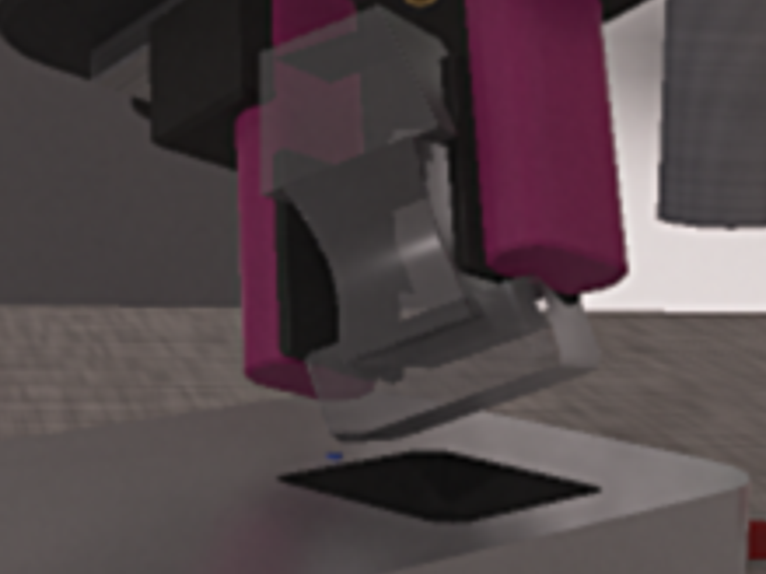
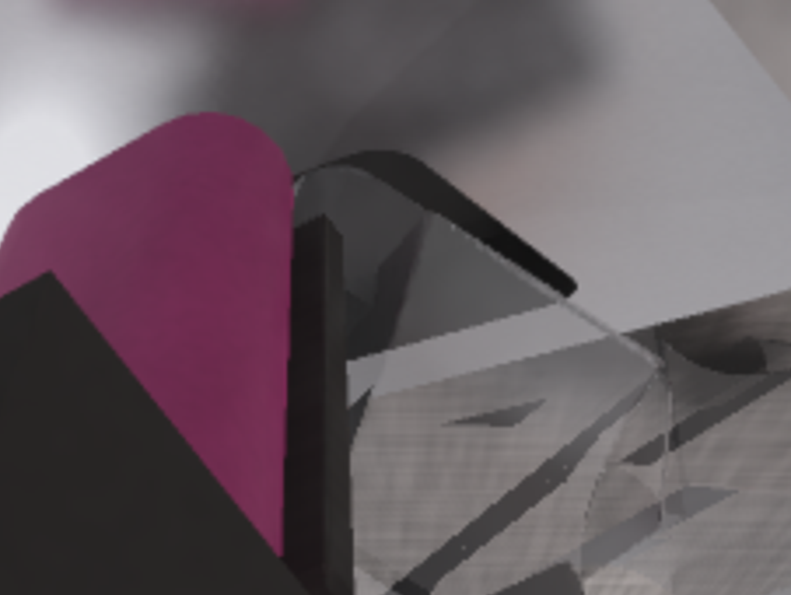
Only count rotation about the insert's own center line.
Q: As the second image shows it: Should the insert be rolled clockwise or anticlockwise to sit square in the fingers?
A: Clockwise

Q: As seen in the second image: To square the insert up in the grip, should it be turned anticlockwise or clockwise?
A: Clockwise

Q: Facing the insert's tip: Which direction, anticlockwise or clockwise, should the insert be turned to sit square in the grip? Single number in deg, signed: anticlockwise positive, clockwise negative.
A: 28

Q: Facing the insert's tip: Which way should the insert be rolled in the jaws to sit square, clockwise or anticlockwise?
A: Anticlockwise
